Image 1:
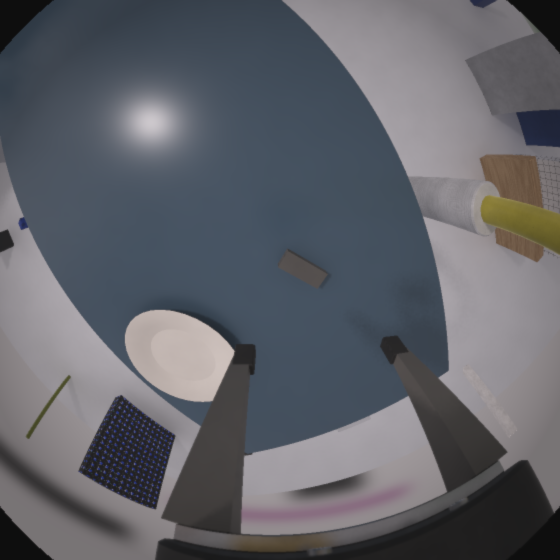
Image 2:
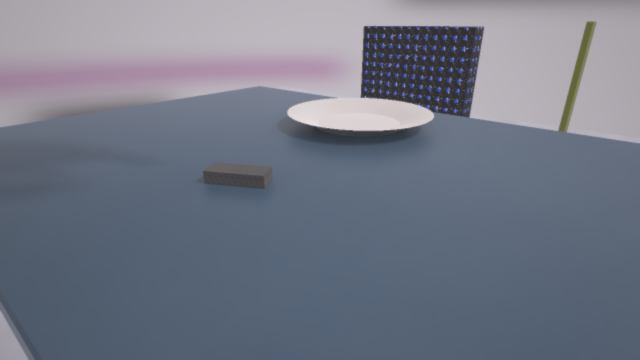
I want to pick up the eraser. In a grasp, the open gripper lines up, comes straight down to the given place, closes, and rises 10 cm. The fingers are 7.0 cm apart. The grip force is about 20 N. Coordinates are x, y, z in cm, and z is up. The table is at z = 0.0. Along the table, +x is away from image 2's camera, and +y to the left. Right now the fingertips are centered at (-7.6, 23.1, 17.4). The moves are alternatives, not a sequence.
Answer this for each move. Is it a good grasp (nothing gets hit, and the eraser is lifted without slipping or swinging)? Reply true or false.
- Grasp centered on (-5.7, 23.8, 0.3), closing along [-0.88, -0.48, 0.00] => true
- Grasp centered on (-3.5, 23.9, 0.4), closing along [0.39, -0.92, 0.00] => false
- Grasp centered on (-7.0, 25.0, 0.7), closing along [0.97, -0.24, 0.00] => true
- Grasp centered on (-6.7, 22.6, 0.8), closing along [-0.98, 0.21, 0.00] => true
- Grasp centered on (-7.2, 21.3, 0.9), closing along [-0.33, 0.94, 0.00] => false
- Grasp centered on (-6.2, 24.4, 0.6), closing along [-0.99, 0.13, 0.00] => true
